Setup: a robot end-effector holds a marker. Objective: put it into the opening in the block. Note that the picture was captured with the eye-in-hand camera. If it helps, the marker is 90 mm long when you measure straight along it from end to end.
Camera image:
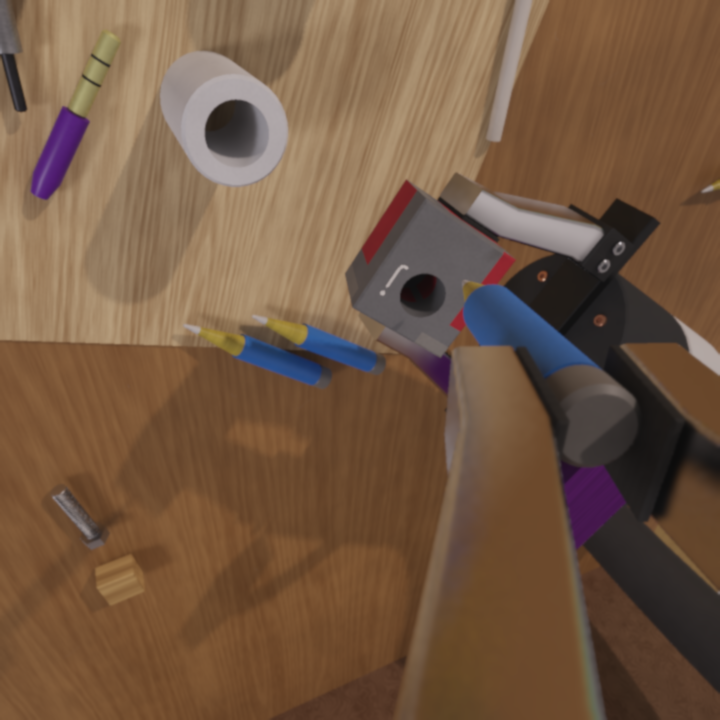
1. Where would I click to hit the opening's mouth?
x=422, y=295

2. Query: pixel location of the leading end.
x=464, y=282

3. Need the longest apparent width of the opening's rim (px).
47

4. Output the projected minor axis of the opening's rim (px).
42

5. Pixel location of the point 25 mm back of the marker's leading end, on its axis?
x=484, y=304

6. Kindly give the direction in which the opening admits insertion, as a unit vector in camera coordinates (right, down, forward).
[-0.10, -0.46, 0.88]

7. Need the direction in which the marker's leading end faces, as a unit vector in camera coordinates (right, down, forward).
[-0.02, -0.36, 0.93]

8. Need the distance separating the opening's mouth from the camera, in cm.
17.2 cm

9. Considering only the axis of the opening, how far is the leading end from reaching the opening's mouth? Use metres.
0.0114 m

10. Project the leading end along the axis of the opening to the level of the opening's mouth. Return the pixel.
x=454, y=269

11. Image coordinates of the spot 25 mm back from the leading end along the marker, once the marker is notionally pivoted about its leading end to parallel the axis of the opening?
x=490, y=315

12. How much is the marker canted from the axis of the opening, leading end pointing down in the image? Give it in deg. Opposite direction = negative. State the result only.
7

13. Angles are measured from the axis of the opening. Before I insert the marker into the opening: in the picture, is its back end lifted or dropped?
Lifted

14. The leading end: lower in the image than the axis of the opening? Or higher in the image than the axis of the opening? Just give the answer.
higher

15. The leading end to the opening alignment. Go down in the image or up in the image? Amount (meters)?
0.0082 m down

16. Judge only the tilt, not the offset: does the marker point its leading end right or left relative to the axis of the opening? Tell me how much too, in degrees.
4° right
